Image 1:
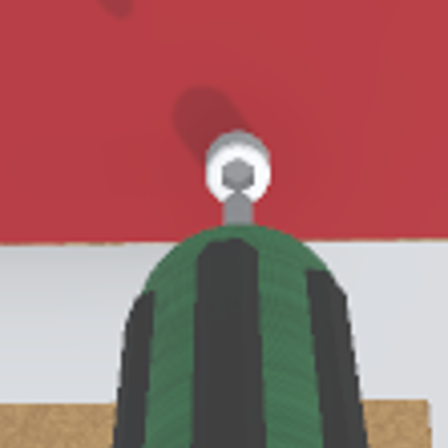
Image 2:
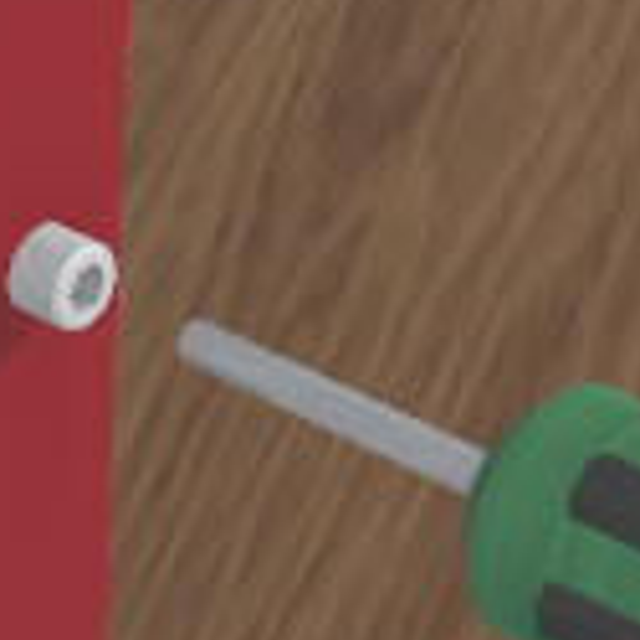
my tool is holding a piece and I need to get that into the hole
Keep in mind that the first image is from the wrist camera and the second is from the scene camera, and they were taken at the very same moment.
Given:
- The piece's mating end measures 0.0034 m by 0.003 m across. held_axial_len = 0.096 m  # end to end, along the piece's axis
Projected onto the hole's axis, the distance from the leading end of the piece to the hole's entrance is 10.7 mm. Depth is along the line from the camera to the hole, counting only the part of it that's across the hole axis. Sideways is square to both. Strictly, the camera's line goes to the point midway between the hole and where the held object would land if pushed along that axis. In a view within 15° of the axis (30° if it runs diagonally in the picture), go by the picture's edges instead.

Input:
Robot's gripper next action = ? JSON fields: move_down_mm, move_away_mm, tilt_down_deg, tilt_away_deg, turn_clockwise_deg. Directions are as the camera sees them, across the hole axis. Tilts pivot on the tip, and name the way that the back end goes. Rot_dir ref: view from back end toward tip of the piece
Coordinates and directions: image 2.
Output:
{"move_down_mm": 0.0, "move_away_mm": 0.0, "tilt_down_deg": 0, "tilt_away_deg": 0, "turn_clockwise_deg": 0}
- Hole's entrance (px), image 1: [237, 175]
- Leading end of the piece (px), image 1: [238, 205]
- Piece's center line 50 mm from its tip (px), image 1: [242, 384]
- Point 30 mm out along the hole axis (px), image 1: [238, 265]
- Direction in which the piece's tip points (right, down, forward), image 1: [-0.02, -0.43, 0.90]
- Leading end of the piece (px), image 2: [189, 338]
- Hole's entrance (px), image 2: [87, 289]
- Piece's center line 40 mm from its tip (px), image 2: [604, 533]
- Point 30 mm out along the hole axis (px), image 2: [382, 430]
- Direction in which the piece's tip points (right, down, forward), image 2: [-0.75, -0.26, 0.61]
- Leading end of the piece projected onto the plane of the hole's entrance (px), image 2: [87, 289]
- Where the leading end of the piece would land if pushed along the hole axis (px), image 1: [237, 175]
